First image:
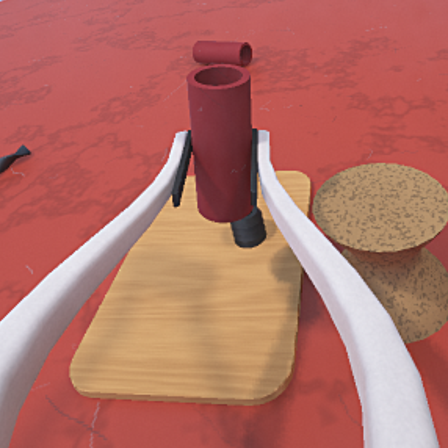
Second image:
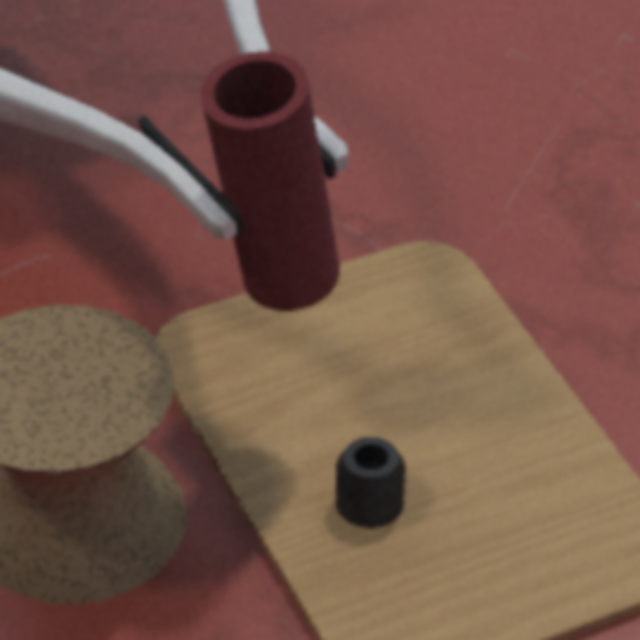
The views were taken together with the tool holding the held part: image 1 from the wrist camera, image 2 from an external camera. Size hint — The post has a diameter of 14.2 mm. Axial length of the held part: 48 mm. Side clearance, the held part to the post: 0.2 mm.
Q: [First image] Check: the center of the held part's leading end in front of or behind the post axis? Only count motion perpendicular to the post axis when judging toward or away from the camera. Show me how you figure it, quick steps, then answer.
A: The first image: bottom at (225, 204), post at (244, 210)
The second image: bottom at (291, 275), post at (371, 456)
Let g be the gap along the axis, d the offset away from the first image's camera, and s the offset to the right in the first image
s ≈ -6.0 mm
In the first image it looks 3.5 mm out along the axis: 0.79 g + 0.61 d + 0.01 s = 3.5
In the second image it looks 34.7 mm out along the axis: 0.68 g - 0.49 d - 0.54 s = 34.7
Solving: g = 26.1 mm, d = -28.0 mm
Answer: In front
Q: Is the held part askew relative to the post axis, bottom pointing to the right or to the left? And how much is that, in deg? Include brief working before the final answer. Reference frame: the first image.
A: Bottom at (225, 204)
30 mm back along its center line: (221, 127)
If it were straight, that would be at (206, 128)
The difference has a component of 15.0 px to the right
At about 3.19 px/mm, that's 15.0 / 3.19 = 4.7 mm
Its rear end leans asin(4.7 / 30) = 9° that way, so its bottom points to the left
Answer: Left, 9 degrees
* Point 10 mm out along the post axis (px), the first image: (239, 191)
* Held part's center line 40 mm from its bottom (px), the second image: (261, 121)
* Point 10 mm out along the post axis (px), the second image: (372, 421)
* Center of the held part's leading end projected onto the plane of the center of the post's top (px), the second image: (292, 371)
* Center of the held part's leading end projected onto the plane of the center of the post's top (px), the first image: (240, 262)
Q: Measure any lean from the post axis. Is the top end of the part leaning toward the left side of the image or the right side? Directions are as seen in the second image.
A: Left side
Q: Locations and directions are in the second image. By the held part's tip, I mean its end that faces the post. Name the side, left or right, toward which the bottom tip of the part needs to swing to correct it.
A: left
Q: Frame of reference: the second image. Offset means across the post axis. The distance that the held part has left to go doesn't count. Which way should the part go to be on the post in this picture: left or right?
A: right
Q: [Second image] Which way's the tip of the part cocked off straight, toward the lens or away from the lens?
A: Away
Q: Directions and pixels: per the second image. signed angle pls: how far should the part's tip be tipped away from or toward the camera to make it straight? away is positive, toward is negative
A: -6°
